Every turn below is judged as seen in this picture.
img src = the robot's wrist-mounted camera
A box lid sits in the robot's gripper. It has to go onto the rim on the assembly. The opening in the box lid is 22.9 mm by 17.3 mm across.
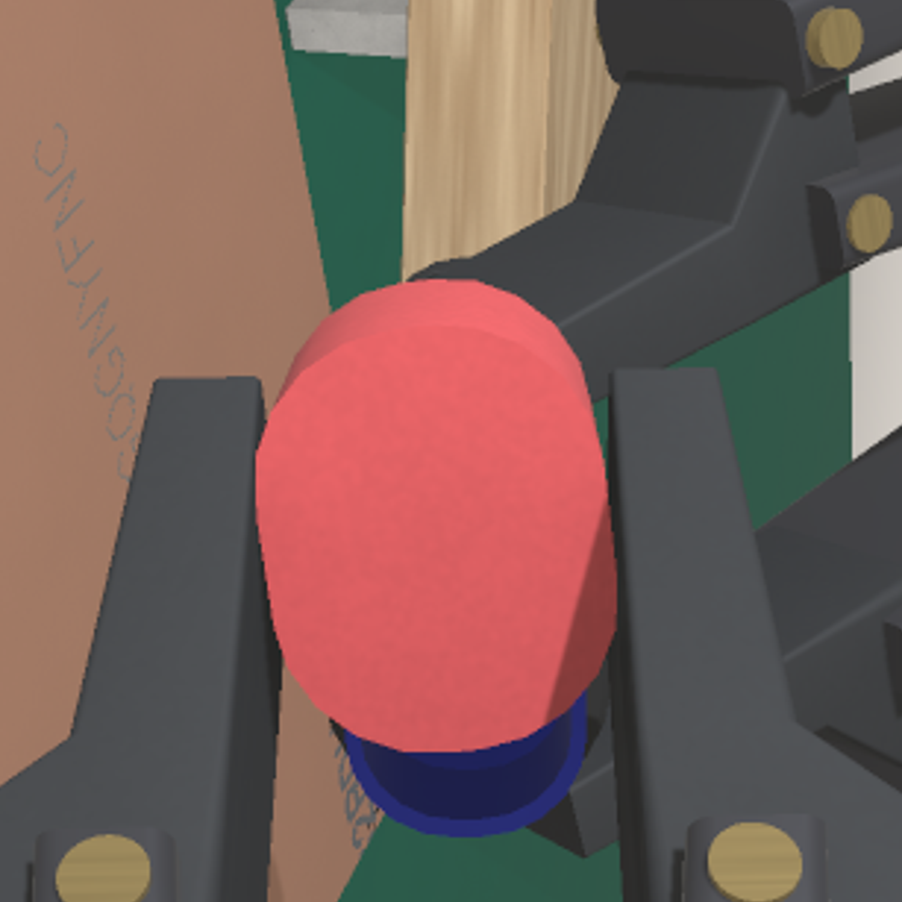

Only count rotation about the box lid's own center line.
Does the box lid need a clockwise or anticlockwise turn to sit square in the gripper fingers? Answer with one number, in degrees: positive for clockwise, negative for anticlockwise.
6
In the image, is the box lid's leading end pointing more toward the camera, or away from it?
Away
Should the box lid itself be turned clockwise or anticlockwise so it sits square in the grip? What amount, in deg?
6 degrees clockwise
